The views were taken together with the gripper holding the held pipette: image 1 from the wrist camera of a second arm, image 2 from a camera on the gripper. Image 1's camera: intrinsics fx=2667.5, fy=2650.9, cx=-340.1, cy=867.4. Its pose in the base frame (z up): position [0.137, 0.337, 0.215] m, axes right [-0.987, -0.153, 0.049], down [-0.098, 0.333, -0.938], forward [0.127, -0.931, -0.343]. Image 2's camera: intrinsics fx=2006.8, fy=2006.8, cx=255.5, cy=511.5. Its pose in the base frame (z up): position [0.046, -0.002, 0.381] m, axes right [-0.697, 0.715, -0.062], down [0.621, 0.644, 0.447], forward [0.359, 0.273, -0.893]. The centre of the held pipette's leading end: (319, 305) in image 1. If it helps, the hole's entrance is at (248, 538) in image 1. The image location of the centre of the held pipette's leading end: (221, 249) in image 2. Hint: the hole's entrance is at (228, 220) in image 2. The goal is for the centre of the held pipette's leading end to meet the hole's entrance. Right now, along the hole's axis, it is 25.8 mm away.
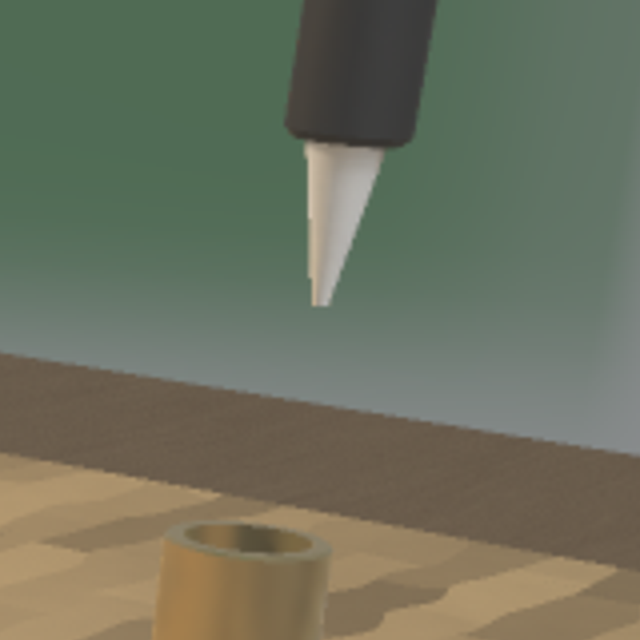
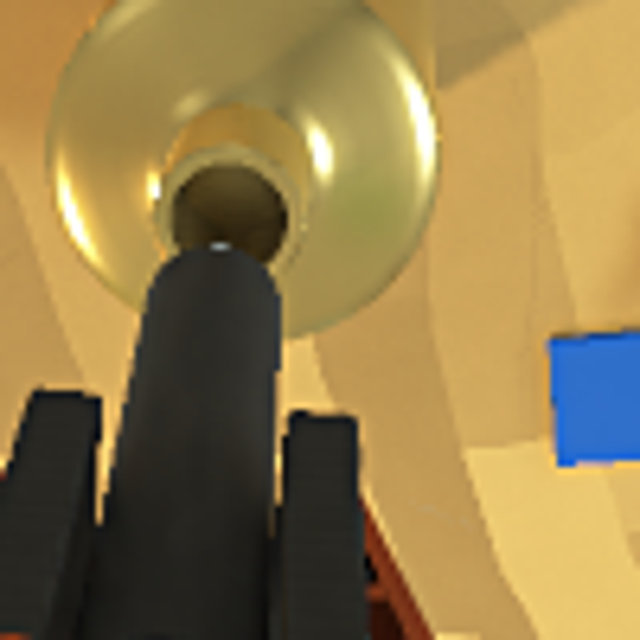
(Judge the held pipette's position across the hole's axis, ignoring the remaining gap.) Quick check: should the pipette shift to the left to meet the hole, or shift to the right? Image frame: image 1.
It should shift to the left.
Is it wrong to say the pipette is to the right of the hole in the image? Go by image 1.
No
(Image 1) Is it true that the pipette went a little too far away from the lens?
Yes
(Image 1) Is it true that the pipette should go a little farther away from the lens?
No
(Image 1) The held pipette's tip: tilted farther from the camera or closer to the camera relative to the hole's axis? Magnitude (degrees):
1.2° farther
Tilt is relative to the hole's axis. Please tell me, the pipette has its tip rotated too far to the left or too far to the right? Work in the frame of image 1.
Too far to the left.
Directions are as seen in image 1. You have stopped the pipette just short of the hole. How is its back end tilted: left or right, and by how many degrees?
Right, 1.8°
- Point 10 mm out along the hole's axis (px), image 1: (259, 450)
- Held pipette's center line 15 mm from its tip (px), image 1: (342, 165)
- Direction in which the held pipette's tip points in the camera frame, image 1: [-0.07, 0.93, 0.37]
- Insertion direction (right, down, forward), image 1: [-0.05, 0.94, 0.34]
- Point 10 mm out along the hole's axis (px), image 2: (221, 248)
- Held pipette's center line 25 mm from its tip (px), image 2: (210, 334)
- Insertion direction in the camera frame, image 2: [0.06, -0.45, 0.89]
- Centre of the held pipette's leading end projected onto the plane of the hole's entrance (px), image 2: (238, 177)
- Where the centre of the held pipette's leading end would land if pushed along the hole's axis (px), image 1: (289, 536)
